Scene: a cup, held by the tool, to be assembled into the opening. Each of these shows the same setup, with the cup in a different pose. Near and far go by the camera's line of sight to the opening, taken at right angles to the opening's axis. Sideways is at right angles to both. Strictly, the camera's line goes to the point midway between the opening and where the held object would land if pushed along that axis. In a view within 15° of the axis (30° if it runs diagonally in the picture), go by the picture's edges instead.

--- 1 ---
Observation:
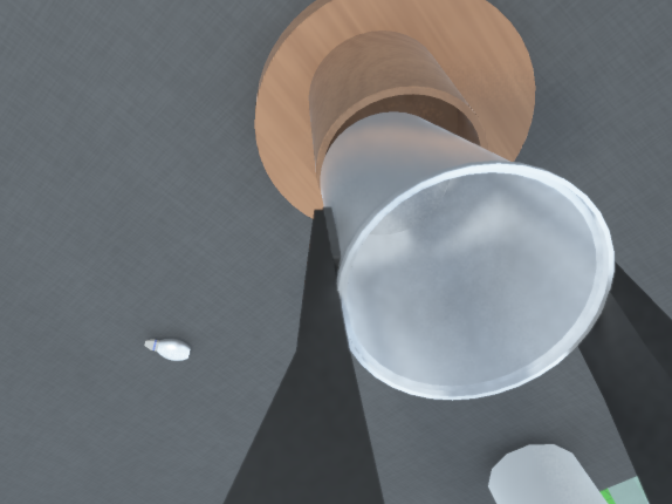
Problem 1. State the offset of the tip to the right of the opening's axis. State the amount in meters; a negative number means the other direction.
-0.0056
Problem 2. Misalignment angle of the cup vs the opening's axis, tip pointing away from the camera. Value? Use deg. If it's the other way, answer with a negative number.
6
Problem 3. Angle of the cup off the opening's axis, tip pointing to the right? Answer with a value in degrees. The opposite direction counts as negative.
-8
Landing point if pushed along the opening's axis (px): (384, 171)

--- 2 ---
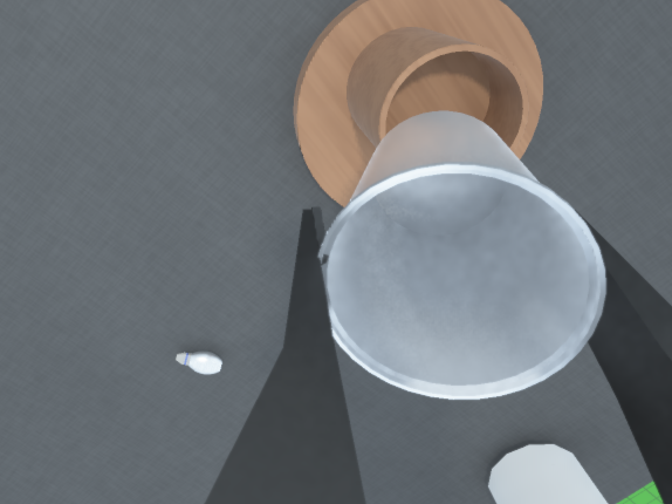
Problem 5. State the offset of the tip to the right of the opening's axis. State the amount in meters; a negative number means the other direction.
-0.0170
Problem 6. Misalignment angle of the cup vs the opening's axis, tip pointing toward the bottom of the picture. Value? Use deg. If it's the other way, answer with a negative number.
-1
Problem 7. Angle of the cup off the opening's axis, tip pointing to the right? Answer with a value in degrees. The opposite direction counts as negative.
17
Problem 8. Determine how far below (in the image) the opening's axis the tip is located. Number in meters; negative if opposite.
0.0099
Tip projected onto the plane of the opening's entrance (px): (406, 145)

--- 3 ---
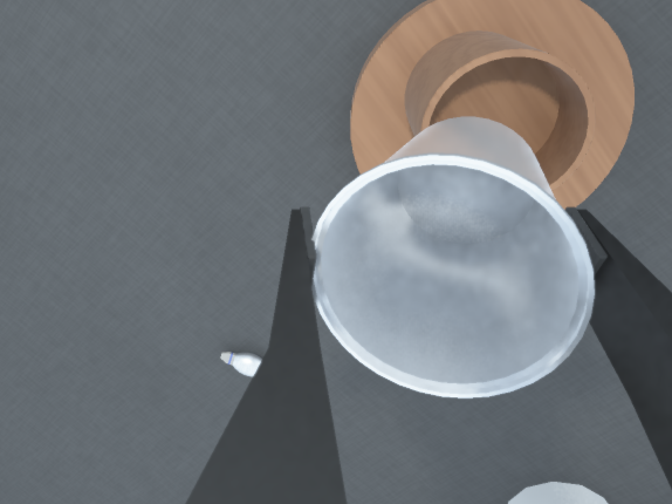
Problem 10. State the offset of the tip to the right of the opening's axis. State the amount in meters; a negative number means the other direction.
-0.0160
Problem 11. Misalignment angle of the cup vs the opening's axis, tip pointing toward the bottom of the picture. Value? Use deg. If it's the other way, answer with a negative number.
0
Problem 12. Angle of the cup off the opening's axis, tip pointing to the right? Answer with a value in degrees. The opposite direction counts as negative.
14
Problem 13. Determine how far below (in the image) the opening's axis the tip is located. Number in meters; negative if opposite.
0.0122
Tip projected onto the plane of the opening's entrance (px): (452, 162)
